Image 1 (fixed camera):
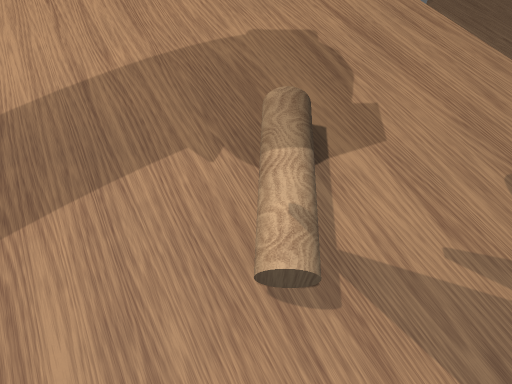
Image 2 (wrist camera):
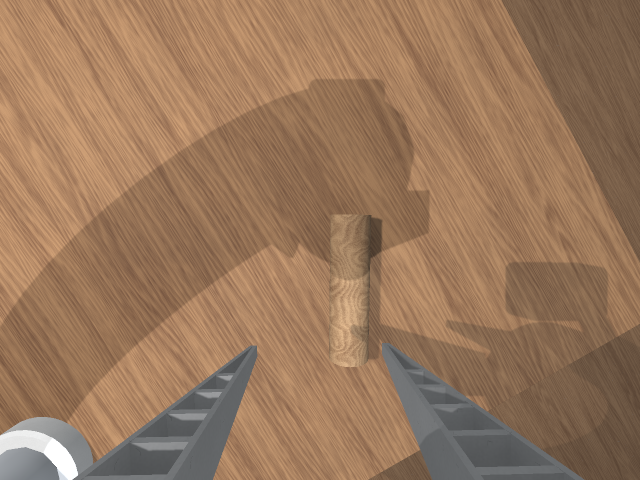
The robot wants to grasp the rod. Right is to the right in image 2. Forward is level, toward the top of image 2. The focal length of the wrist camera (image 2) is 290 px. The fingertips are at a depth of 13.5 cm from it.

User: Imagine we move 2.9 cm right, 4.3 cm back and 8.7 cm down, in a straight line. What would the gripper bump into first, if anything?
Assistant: Nothing

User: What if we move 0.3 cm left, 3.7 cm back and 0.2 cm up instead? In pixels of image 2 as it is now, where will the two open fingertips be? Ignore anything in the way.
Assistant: (251, 429) and (376, 426)

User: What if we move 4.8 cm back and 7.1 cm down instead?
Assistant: (278, 370) and (359, 368)

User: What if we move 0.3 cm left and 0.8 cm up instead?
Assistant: (246, 359) and (379, 356)

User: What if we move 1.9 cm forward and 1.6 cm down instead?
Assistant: (262, 301) and (375, 299)

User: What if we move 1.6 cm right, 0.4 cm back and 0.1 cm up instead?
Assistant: (291, 360) and (416, 358)

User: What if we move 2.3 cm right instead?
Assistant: (306, 350) and (430, 348)

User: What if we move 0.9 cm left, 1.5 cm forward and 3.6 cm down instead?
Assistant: (254, 298) and (353, 296)

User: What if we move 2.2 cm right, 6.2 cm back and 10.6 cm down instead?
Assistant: (309, 364) and (378, 363)
